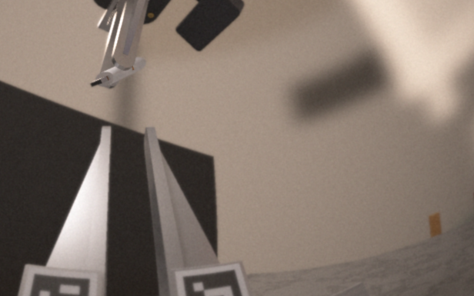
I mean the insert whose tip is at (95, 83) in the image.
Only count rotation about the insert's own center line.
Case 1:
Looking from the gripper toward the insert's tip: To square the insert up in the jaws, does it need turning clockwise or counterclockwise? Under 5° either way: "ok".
clockwise
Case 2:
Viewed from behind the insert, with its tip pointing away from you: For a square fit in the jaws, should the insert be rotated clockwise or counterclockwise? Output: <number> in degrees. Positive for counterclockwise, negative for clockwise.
-19
